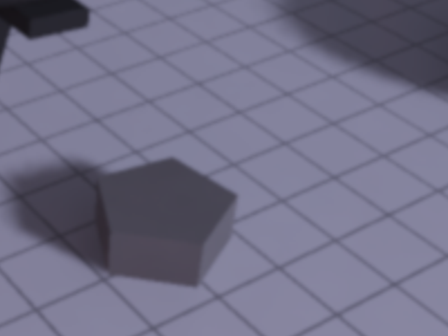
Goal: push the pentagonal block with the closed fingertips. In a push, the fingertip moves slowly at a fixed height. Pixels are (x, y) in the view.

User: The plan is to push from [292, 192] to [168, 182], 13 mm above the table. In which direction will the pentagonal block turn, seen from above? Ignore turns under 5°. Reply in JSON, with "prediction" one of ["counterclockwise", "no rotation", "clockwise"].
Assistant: {"prediction": "counterclockwise"}
